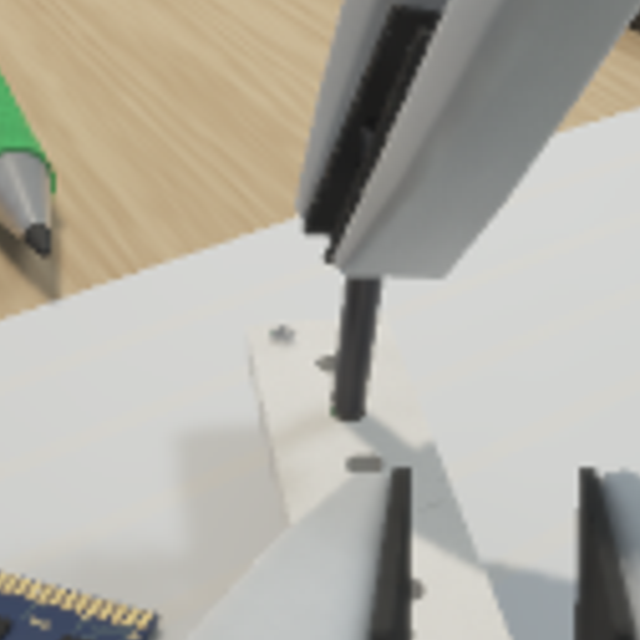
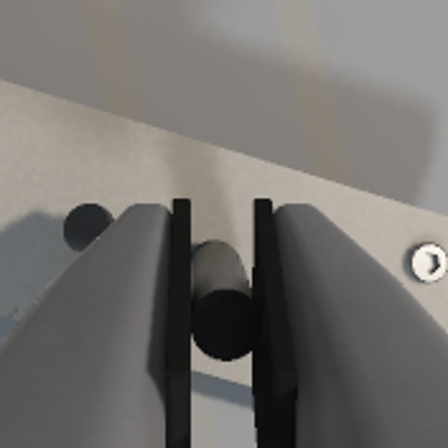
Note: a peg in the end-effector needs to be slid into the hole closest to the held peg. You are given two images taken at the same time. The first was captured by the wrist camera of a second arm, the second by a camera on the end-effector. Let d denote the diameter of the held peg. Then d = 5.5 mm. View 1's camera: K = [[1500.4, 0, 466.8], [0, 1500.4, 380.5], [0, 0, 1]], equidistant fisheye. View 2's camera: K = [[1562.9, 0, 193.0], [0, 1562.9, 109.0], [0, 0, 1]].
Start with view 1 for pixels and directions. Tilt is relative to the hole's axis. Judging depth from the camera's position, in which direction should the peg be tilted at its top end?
Away from the camera's position

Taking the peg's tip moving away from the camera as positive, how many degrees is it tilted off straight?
8°

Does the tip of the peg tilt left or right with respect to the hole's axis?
left

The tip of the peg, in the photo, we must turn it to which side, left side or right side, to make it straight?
right
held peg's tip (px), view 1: [348, 402]
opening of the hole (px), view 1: [348, 411]
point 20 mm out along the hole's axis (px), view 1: [351, 297]
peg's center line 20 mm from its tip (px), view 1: [361, 298]
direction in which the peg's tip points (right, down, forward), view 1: [-0.15, 0.75, 0.64]
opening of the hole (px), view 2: [214, 266]
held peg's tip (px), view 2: [216, 267]
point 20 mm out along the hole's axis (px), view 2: [251, 284]
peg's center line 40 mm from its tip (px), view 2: [224, 311]
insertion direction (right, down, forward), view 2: [-0.17, 0.01, 0.99]
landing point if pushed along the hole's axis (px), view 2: [213, 265]
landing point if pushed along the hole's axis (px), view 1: [348, 411]
